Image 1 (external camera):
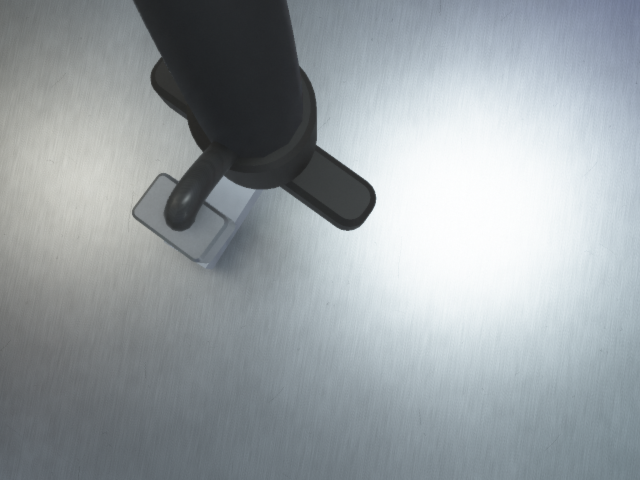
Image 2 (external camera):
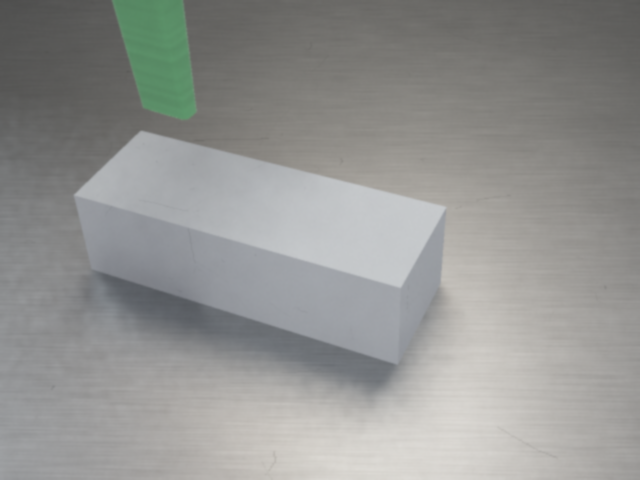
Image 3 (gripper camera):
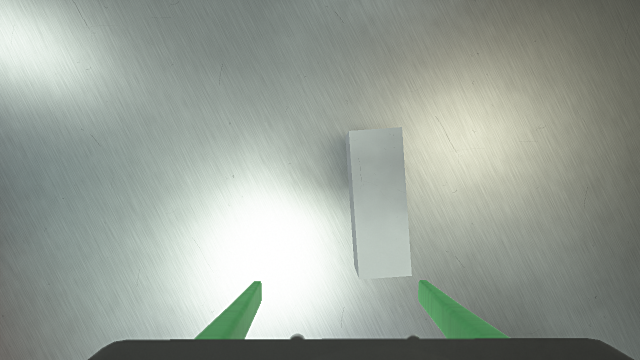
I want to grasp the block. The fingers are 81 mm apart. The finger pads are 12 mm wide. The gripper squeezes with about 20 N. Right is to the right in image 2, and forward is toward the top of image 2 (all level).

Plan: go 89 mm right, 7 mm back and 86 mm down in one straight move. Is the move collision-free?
Yes
